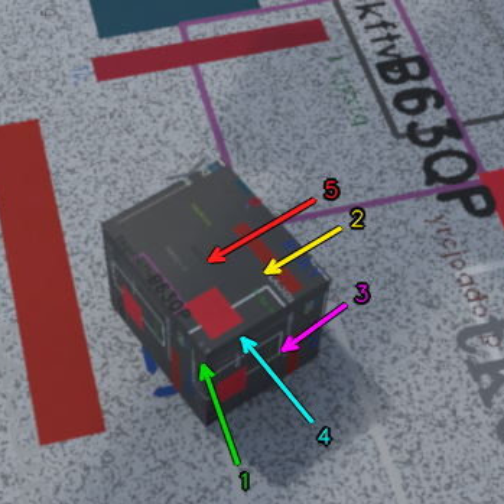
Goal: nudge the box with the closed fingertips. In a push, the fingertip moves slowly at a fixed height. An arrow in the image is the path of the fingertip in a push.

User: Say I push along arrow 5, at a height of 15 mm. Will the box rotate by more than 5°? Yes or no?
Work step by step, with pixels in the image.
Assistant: The push goes from [313, 200] to [210, 259].
In the image, it goes mostly left.
The center of mass is at [213, 292]. Projected to the push's height, it's at [213, 311].
The push's line passes above the center of mass.
Pushing left, above the center of mass, turns it counterclockwise.
Answer: Yes
